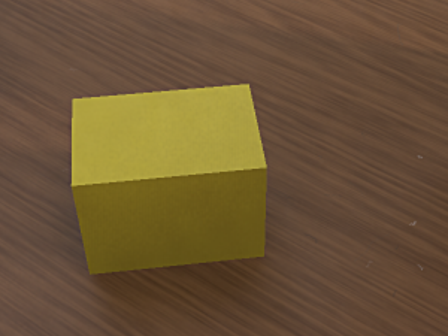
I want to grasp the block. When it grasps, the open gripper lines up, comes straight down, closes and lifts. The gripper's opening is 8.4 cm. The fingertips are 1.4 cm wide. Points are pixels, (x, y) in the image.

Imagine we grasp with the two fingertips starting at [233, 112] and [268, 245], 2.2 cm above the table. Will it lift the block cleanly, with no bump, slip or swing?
Yes
